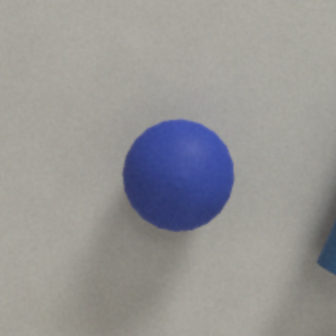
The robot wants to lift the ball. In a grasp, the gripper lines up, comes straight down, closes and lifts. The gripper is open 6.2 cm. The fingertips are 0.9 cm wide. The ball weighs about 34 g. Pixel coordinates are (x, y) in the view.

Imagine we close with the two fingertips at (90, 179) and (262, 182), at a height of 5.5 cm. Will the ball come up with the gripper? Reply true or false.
false
